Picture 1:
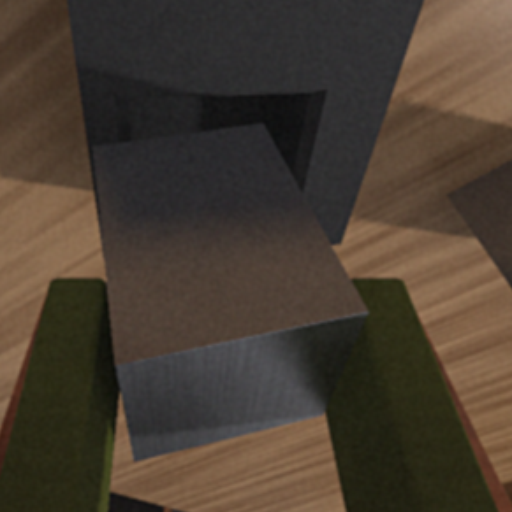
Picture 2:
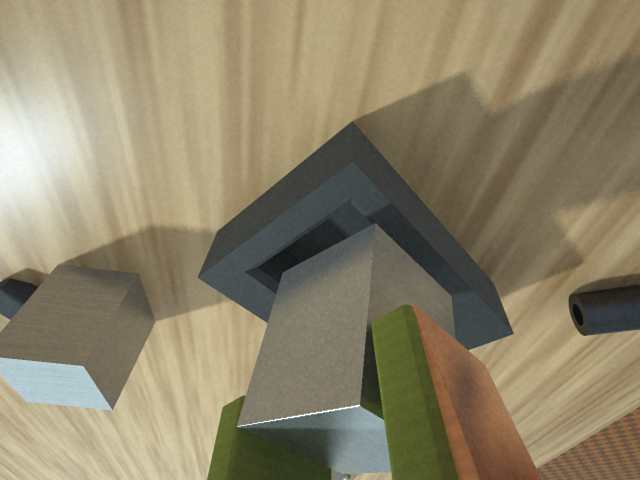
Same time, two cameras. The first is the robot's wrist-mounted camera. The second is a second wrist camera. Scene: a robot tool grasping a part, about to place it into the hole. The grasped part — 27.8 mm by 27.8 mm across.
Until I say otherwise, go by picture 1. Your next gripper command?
Swing the part's back end 7.6° left, pivoting on its leading end. Move the part 7.1 mm right. Then push it straight in.
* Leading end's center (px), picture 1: [180, 194]
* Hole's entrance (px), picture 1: [216, 170]
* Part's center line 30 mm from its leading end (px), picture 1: [228, 358]
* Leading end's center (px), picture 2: [365, 283]
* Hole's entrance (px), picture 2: [342, 279]
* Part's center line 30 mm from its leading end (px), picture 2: [351, 418]
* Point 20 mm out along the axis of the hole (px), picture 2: [340, 348]
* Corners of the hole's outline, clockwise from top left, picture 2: [255, 272], [350, 208], [429, 285], [336, 330]
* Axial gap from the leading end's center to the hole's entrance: 5.7 mm
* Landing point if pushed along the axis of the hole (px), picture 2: [364, 266]
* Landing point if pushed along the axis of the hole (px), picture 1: [178, 173]
